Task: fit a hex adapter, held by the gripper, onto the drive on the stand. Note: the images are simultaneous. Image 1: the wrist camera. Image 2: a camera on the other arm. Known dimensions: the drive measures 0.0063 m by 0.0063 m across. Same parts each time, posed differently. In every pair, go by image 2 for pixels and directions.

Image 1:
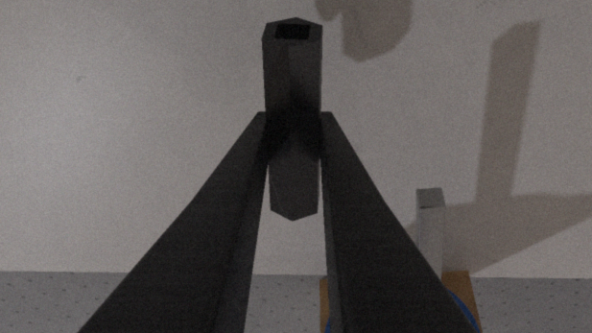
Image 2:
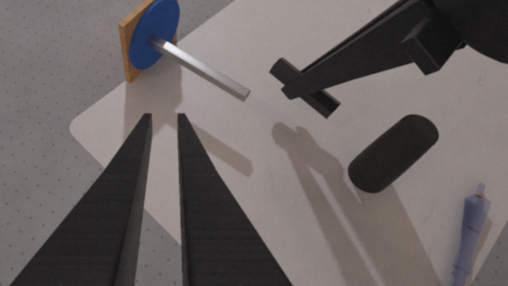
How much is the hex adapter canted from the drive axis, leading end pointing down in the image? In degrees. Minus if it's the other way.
-9

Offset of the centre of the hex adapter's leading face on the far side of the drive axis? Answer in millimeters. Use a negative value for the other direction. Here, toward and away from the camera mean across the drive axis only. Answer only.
21.2

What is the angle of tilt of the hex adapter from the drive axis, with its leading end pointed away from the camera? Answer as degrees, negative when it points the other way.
0

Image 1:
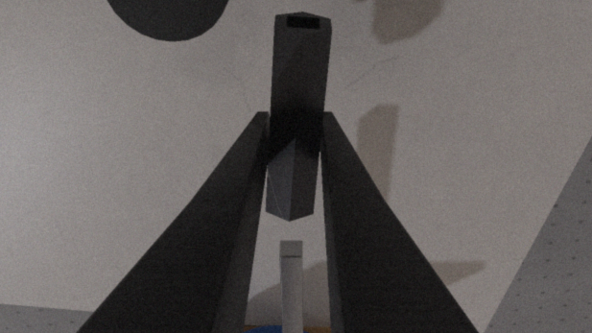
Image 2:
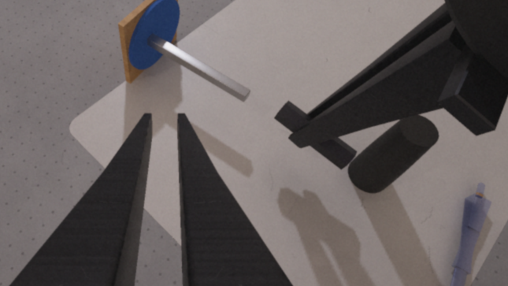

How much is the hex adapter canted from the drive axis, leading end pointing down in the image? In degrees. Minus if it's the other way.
-7

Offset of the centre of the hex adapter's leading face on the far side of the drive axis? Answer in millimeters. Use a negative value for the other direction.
-4.7

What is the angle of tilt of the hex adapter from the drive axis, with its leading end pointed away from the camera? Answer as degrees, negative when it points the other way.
-2

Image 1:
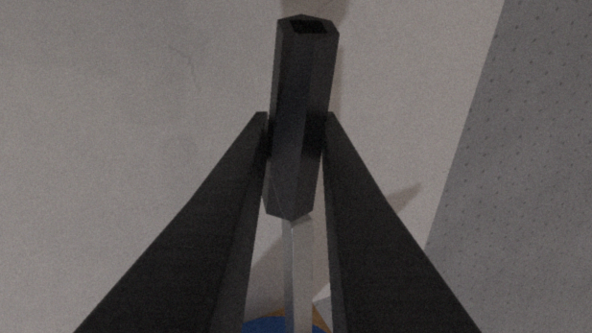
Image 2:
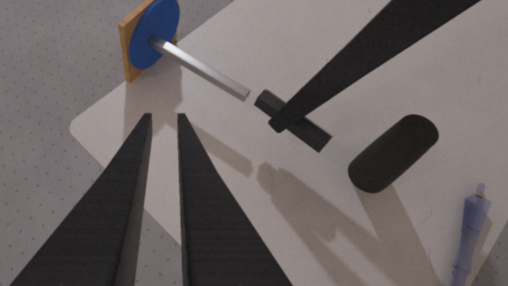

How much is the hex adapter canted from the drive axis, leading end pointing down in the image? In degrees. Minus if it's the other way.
-6

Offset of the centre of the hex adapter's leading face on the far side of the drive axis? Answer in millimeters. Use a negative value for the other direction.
0.9

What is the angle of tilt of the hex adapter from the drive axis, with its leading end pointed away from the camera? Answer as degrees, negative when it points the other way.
4

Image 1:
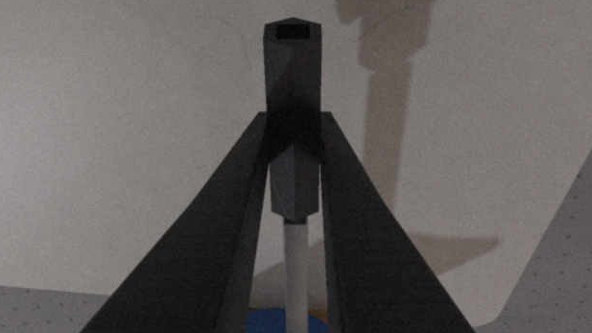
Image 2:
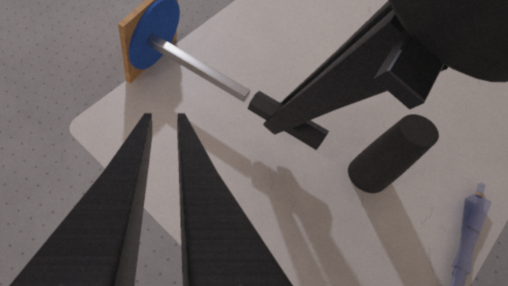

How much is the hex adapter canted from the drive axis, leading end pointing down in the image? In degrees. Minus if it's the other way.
0

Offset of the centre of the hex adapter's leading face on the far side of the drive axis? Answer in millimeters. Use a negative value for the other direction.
0.0

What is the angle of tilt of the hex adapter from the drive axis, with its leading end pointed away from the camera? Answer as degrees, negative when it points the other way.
0
